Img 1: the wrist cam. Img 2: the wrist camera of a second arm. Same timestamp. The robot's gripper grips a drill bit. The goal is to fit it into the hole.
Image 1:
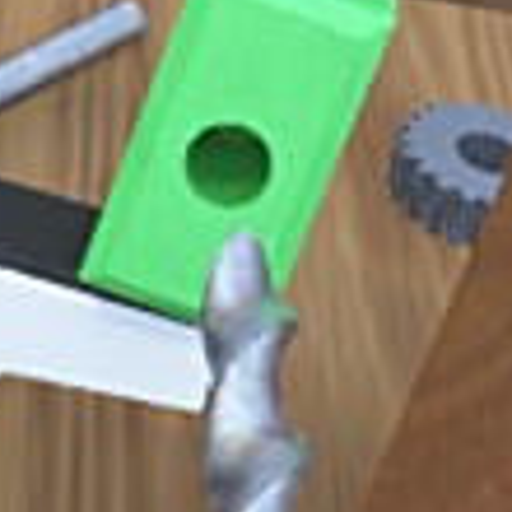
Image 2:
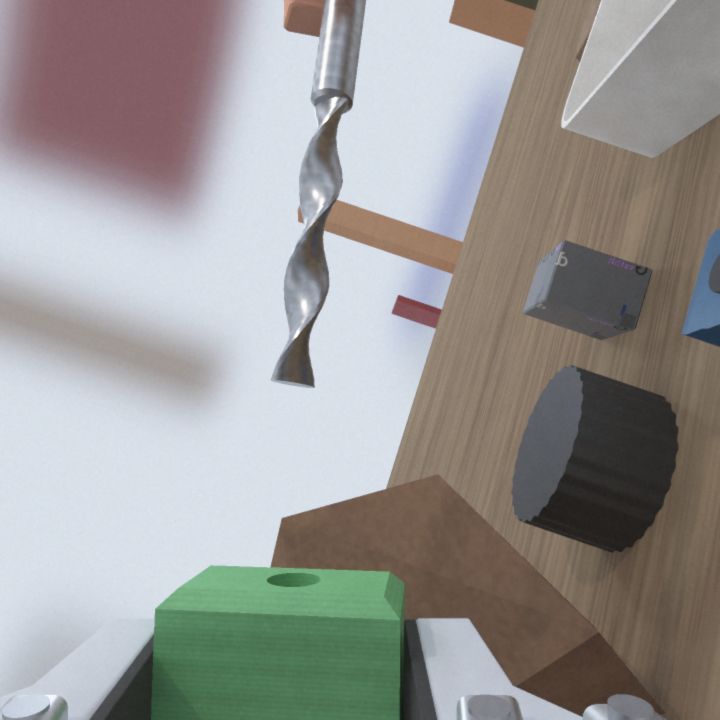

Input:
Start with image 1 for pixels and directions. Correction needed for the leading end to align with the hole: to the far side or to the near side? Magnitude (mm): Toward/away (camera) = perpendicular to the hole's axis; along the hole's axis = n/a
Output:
1 mm to the far side

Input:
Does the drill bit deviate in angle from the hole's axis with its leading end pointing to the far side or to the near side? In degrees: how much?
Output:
6 deg to the near side

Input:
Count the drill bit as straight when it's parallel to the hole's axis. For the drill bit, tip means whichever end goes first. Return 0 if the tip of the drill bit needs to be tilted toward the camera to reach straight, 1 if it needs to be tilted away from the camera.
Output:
1

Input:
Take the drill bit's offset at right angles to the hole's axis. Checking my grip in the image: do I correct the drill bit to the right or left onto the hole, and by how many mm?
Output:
Left, 3 mm

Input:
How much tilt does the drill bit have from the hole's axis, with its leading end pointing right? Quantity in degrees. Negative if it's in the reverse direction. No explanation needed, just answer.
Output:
-6
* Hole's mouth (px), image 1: (228, 165)
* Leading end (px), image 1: (247, 271)
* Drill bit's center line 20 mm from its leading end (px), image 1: (256, 401)
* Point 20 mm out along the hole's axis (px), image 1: (212, 234)
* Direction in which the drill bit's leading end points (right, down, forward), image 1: [-0.08, -0.49, 0.87]
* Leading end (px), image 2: (293, 384)
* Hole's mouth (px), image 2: (294, 579)
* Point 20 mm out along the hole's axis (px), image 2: (296, 445)
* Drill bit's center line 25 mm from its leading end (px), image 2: (312, 238)
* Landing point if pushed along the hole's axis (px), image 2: (289, 574)
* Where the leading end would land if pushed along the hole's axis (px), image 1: (266, 164)

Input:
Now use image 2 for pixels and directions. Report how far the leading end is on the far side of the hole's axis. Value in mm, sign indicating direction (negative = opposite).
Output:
3

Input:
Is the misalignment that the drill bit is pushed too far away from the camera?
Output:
Yes
